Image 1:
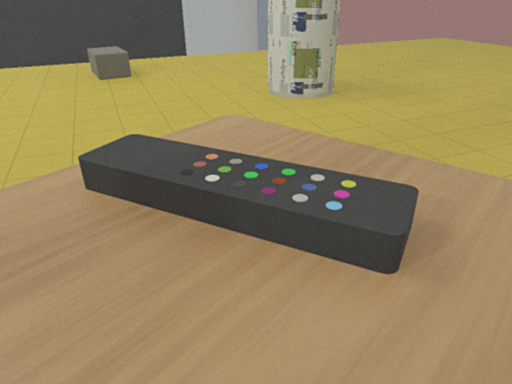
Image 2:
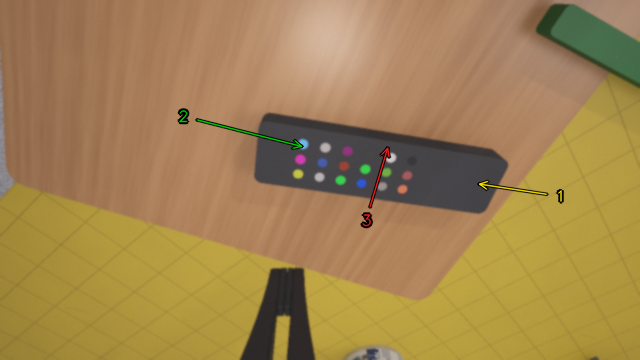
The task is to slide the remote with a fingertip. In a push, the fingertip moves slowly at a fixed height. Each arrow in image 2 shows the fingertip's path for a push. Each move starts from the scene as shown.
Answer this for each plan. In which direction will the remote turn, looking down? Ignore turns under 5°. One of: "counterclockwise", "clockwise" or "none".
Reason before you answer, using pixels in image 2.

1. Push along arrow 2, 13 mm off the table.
Center of mass: (378, 165)
Path: (197, 119) to (301, 146)
Looking along the push, its line passes 1 mm left of the center of mass.
That leaves almost no lever to turn it.
Answer: none

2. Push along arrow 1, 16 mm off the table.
Center of mass: (378, 165)
Path: (546, 194) to (479, 184)
The line of the push goes through the center of mass.
That leaves almost no lever to turn it.
Answer: none
